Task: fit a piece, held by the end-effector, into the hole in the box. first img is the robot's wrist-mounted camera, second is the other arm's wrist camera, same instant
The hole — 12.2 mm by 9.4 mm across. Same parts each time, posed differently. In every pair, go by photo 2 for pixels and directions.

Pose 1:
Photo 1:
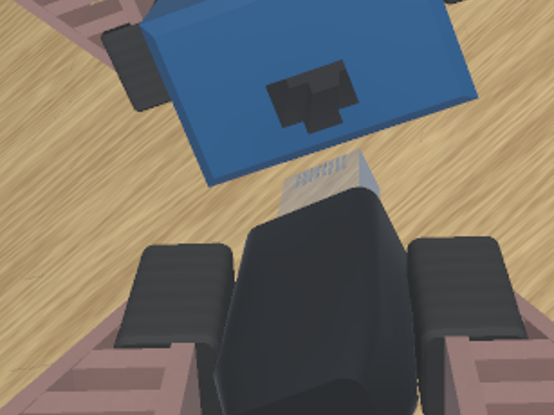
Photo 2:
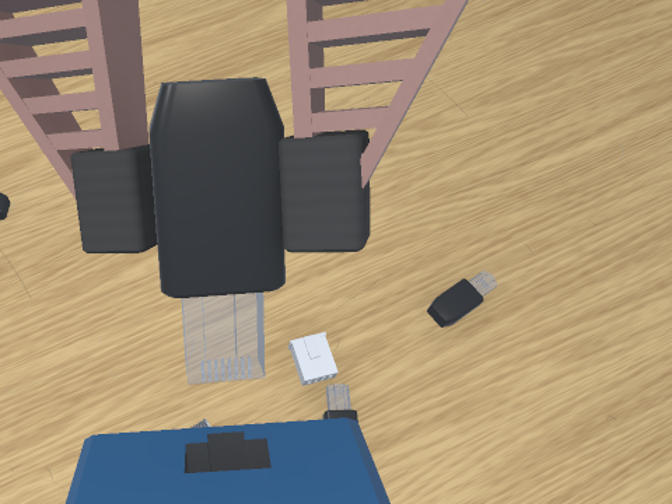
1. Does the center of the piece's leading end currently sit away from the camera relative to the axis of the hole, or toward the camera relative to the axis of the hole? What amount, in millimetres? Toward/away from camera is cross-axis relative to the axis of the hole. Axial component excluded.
Away, 10.0 mm

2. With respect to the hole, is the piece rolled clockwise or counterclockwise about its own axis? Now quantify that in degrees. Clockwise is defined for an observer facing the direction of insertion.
Counterclockwise, 5 deg

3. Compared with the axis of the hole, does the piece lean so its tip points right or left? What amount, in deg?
Left, 2 deg
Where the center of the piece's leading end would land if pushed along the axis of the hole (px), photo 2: [227, 417]

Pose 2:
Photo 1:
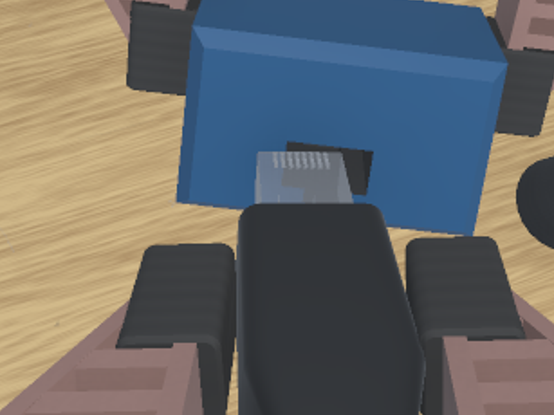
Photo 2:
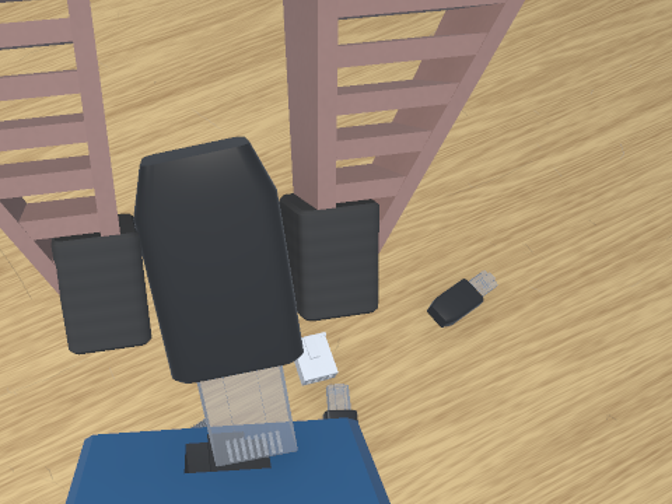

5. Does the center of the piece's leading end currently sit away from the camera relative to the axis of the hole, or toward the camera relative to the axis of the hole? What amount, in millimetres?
Away, 0.4 mm

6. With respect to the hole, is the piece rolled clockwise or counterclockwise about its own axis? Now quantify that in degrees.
Counterclockwise, 3 deg

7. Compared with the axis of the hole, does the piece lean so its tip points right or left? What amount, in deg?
Right, 7 deg
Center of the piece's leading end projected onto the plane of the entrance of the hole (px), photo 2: [254, 451]

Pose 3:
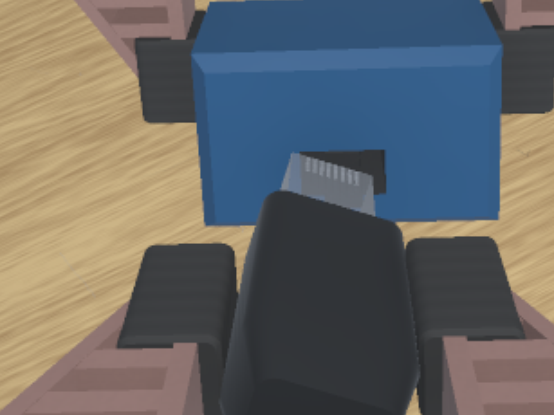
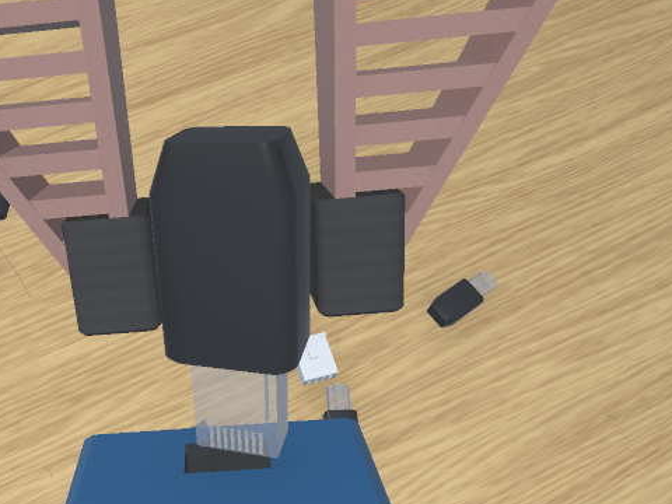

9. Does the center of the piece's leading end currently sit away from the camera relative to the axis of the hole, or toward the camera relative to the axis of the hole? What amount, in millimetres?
Toward, 0.2 mm

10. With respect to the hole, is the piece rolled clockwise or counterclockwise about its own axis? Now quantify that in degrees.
Clockwise, 19 deg

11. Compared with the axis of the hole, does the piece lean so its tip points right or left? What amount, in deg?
Left, 1 deg
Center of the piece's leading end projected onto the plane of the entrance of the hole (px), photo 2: [244, 454]

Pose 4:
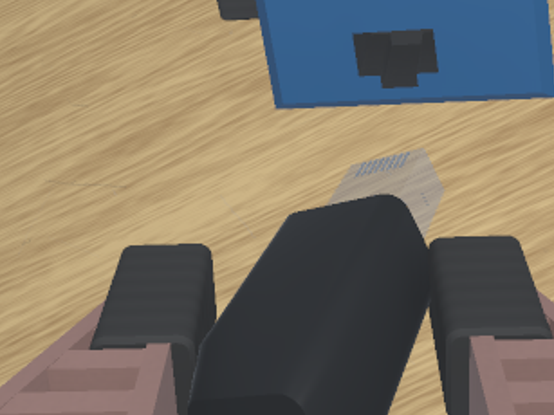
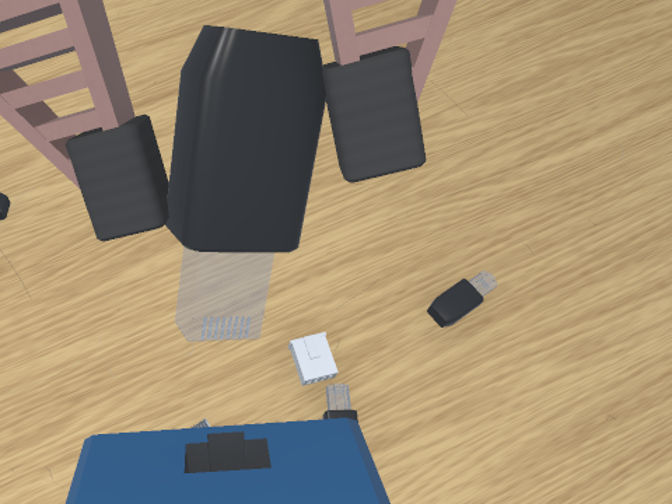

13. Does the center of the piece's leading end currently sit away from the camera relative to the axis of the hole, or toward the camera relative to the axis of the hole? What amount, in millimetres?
Away, 11.6 mm

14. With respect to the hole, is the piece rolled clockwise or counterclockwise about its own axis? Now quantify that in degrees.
Counterclockwise, 19 deg

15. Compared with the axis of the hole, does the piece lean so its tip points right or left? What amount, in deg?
Left, 12 deg
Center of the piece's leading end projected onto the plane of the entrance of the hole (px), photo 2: [223, 412]

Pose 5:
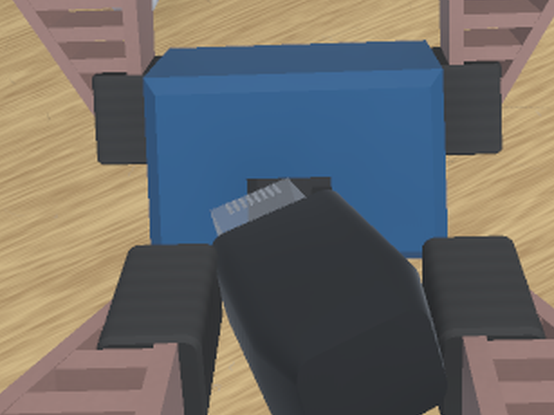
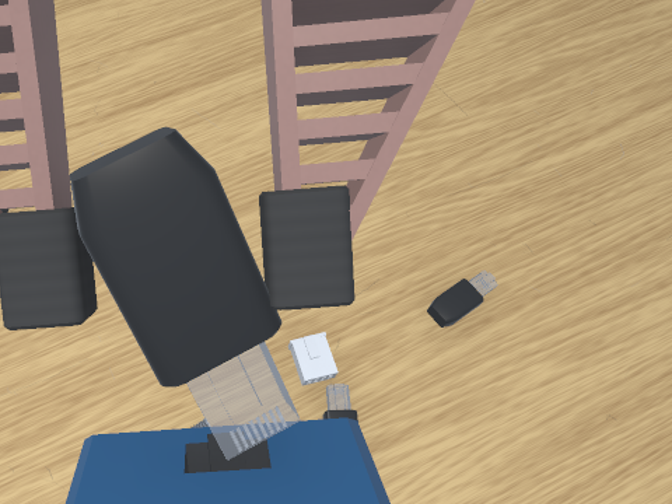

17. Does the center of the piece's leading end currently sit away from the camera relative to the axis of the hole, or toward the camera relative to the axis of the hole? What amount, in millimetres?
Away, 0.2 mm

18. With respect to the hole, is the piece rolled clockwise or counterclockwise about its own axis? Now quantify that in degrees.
Counterclockwise, 14 deg

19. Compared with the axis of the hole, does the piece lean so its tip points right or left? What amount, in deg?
Right, 19 deg
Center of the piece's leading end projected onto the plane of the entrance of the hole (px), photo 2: [258, 452]

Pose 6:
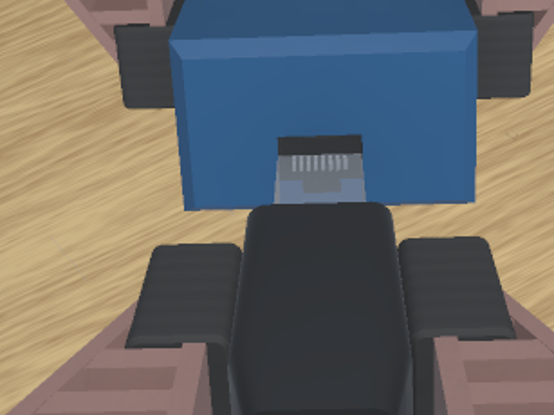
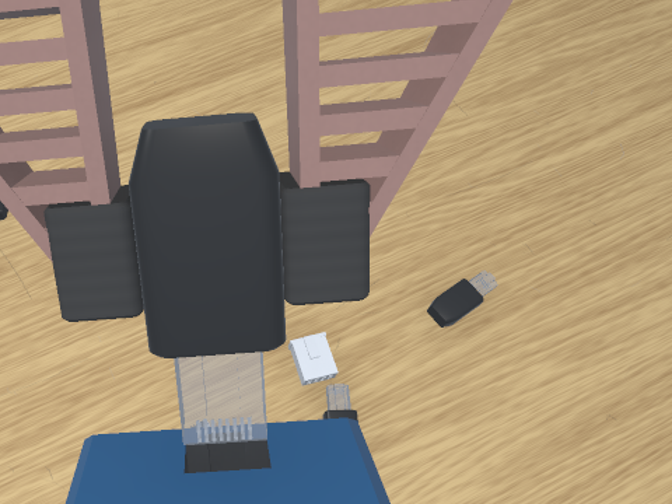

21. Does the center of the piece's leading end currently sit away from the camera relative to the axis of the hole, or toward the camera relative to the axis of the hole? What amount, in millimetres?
0.0 mm

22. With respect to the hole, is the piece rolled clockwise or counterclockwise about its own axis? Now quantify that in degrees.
0 deg

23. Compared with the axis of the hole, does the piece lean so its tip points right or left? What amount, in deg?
0 deg
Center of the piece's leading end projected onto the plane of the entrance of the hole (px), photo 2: [226, 455]
